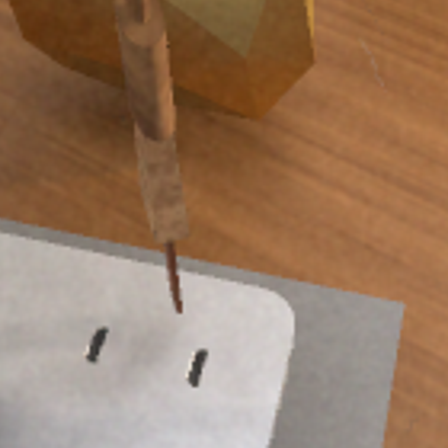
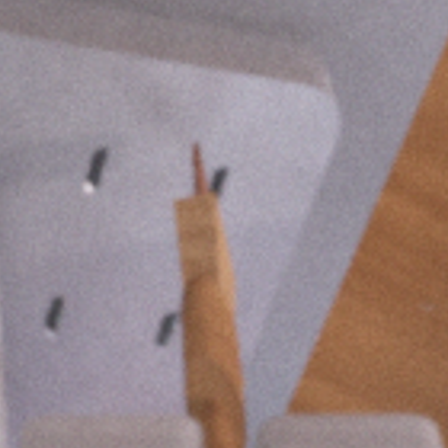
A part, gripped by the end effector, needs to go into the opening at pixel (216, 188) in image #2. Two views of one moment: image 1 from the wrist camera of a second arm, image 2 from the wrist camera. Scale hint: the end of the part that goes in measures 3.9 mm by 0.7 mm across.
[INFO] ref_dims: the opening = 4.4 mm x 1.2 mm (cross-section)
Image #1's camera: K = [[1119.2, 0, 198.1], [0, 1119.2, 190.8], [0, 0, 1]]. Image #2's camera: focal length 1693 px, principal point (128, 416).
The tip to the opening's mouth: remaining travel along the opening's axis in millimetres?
3.2 mm

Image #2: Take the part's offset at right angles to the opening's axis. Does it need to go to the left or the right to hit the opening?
right

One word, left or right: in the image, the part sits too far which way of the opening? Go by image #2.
left

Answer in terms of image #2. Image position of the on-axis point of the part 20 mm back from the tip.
(207, 289)

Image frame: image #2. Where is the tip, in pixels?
(198, 158)

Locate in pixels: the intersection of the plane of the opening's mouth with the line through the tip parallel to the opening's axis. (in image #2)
(194, 135)

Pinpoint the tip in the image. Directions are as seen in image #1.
(176, 303)

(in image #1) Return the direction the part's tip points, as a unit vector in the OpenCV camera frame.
[0.07, 0.74, 0.67]

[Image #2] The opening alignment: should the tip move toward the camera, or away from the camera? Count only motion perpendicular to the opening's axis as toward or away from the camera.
away

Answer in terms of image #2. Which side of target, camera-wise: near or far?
Near.

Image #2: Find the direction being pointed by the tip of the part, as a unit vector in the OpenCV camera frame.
[0.00, -0.61, 0.79]

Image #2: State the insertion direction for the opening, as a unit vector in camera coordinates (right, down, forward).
[-0.09, -0.69, 0.71]

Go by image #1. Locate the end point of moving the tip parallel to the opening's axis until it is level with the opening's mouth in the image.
(176, 321)

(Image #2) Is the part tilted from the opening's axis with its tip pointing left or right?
right

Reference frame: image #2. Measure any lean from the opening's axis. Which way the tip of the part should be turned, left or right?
It should be turned to the left.

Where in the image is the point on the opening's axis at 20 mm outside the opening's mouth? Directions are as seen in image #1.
(200, 244)

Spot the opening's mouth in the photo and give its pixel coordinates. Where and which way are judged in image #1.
(196, 366)

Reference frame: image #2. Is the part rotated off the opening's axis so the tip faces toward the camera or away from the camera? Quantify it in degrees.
away, 8 degrees

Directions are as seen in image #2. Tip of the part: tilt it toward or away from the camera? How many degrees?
Toward, 8°

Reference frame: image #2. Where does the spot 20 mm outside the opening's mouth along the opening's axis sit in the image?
(249, 340)

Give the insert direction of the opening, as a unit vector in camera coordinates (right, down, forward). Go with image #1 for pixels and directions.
[-0.02, 0.66, 0.75]

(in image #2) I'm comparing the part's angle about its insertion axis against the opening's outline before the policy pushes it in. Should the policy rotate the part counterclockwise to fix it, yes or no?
No.

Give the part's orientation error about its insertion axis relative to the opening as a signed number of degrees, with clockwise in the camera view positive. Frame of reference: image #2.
-27°
